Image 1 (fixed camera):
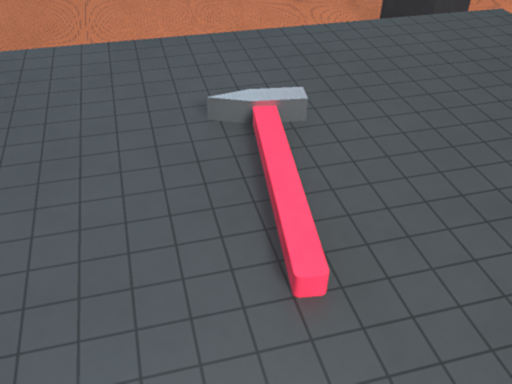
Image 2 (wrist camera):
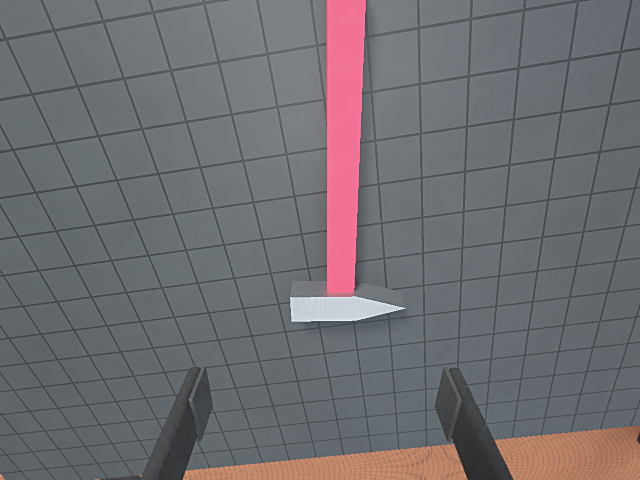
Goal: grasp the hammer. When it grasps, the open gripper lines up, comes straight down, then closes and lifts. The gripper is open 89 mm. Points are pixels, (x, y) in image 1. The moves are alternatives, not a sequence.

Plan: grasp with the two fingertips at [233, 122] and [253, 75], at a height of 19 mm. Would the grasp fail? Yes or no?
No

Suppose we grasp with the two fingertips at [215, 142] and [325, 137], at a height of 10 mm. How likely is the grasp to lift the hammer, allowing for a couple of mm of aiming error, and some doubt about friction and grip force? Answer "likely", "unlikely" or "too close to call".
likely

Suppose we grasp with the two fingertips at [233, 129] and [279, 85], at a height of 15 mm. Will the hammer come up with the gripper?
Yes

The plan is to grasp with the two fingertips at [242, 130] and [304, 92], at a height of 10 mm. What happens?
It's held firmly, and lifts cleanly.

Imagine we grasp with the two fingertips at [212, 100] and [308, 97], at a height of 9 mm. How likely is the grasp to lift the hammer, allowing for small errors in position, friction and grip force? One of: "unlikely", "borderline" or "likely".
unlikely

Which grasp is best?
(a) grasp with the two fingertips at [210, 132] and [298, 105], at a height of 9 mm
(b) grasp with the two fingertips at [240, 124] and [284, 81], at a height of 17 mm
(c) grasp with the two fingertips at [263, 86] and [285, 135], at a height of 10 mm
(b)
